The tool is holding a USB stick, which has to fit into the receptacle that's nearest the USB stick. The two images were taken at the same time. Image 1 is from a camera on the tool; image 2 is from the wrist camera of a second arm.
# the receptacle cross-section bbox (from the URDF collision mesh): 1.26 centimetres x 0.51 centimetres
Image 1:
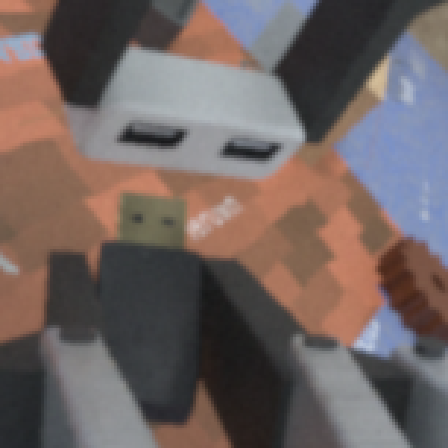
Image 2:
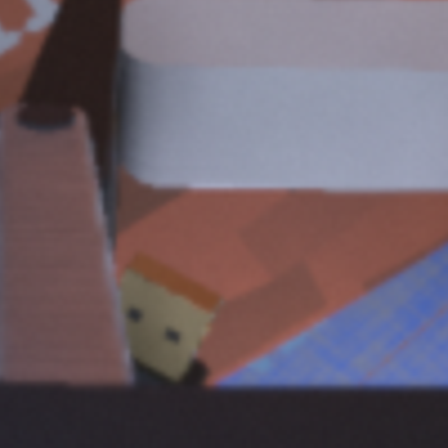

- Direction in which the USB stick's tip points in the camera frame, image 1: [0.14, -0.83, 0.54]
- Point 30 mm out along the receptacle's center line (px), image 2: x=223, y=357
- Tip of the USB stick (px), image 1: x=152, y=202
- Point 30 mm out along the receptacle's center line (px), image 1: x=197, y=271
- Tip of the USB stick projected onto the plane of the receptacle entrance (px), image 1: x=128, y=127

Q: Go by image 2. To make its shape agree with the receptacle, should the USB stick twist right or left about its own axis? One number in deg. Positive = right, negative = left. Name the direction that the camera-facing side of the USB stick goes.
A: 21

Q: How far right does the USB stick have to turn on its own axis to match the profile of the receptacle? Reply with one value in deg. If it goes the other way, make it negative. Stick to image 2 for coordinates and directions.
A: 21
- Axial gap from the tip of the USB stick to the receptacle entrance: 1.7 cm
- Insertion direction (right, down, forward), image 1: [-0.18, -0.86, 0.47]

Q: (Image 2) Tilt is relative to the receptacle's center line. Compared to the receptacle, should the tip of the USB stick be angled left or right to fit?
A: Left.

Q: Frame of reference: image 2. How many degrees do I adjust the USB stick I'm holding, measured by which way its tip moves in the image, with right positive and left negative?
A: -19°
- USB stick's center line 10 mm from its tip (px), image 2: x=148, y=339
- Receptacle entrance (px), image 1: x=153, y=136
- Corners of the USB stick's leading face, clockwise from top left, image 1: x=120, y=189, x=187, y=198, x=183, y=214, x=117, y=205

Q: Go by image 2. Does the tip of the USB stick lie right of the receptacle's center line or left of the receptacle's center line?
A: Left

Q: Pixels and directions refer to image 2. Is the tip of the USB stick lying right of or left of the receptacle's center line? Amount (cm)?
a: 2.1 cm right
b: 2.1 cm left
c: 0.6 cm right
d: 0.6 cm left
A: d

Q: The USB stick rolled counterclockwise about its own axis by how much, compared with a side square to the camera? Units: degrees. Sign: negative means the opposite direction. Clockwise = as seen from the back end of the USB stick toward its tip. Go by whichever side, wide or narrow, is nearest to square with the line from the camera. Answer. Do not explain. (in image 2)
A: 5
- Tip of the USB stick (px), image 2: x=176, y=282
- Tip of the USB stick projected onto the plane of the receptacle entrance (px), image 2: x=181, y=164
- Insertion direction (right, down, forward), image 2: [0.02, -0.90, -0.44]
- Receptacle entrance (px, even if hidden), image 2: x=236, y=159
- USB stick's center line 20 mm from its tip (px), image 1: x=147, y=297
